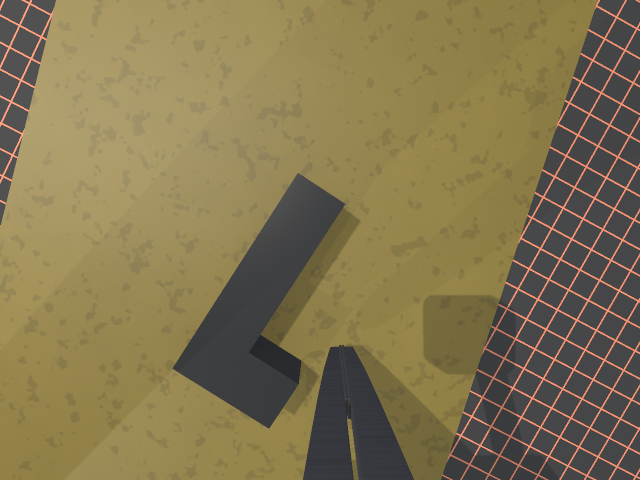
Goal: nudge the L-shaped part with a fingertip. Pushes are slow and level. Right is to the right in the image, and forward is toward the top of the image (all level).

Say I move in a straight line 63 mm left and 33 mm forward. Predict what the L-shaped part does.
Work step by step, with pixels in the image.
The push goes from [341, 353] to [211, 286].
In the image, it goes mostly left.
The center of mass is at [262, 301].
The push's line passes below the center of mass.
Pushing left, below the center of mass, turns it clockwise.
Answer: It slides, and turns clockwise by about 35° (seen from above).

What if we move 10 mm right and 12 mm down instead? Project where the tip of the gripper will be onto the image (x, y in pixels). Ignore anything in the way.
[357, 344]

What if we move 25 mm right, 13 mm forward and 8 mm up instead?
[396, 332]

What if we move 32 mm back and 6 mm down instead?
[340, 410]

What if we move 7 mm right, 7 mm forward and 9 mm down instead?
[353, 334]

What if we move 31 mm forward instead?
[341, 290]

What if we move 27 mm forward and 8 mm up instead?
[342, 303]
